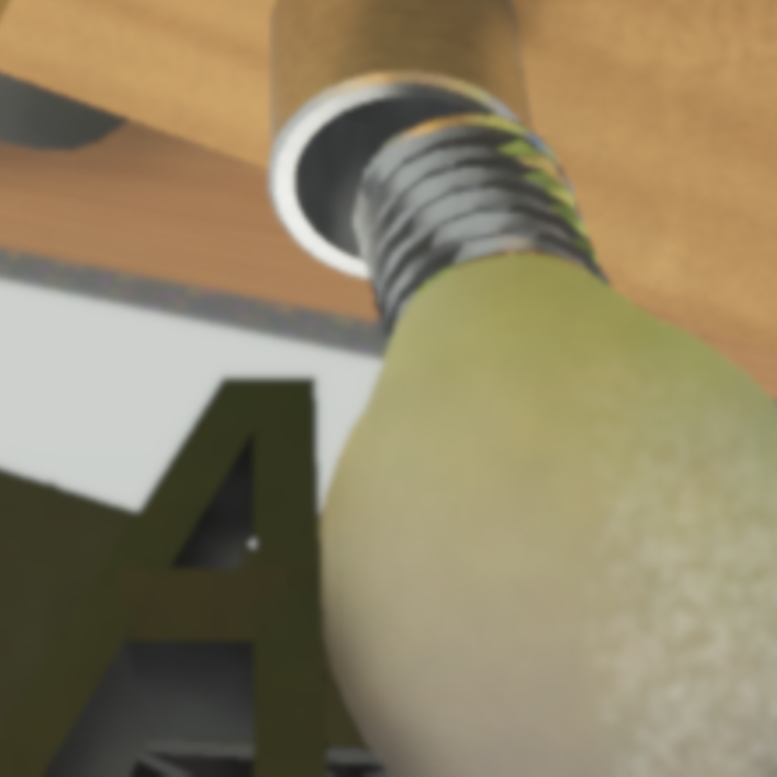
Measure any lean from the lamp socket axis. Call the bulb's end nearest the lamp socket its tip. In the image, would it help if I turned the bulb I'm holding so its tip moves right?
Yes
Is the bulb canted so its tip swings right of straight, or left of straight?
Left
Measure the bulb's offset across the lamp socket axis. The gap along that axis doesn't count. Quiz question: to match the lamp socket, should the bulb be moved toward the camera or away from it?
Away from it
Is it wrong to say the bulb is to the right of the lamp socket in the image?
No
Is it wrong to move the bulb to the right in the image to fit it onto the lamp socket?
Yes
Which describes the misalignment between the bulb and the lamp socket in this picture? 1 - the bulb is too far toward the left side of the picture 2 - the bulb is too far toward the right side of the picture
2
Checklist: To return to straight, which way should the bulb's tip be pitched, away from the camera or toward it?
The tip should be pitched 3° toward the camera.
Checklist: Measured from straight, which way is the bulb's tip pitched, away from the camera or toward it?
The tip is pitched 3° away from the camera.
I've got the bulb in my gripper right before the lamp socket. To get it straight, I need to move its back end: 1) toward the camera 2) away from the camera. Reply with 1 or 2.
2
